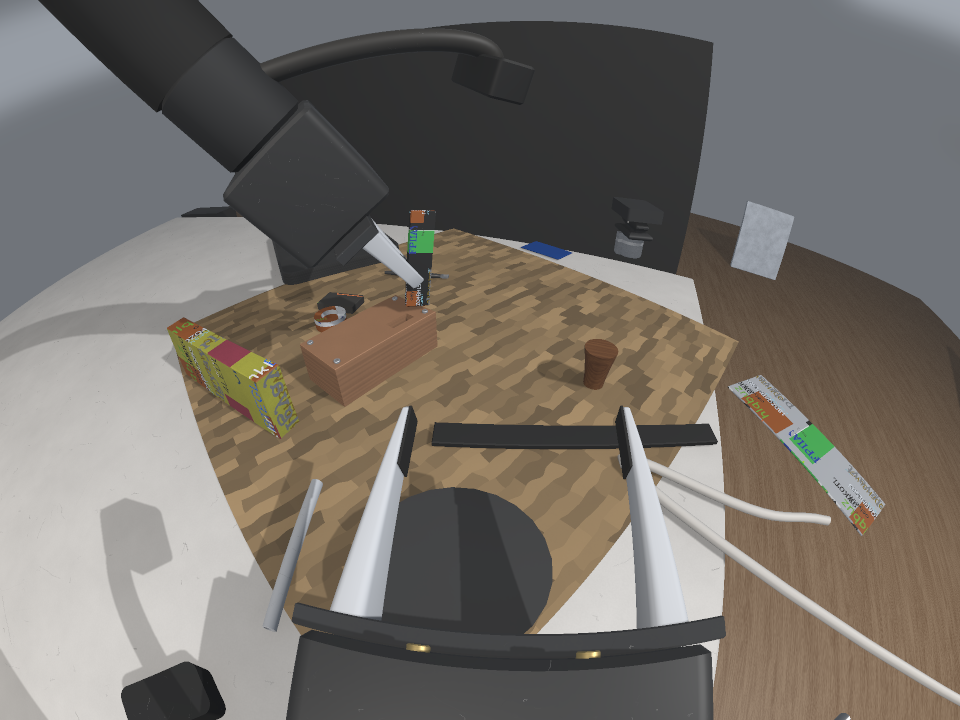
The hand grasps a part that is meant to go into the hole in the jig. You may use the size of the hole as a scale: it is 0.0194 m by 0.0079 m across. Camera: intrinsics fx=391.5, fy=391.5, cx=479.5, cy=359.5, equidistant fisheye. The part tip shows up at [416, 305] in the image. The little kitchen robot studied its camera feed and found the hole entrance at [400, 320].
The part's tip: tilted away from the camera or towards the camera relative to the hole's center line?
Towards

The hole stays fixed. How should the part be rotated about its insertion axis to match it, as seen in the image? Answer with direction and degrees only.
counterclockwise 28 degrees

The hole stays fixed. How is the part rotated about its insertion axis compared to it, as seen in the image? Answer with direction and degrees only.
clockwise 28 degrees
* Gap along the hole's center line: 5 mm
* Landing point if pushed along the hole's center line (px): [417, 310]
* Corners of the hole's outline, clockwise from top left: [385, 324], [406, 313], [414, 316], [393, 328]
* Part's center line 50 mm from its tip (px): [421, 235]

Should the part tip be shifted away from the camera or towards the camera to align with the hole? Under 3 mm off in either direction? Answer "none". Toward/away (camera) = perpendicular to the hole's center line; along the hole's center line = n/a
Towards

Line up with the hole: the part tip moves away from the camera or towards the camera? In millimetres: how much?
Towards, 11 mm
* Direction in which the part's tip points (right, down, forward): [-0.11, 0.88, 0.46]

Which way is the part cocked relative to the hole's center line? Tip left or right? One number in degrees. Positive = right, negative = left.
-7
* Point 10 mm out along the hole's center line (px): [398, 307]
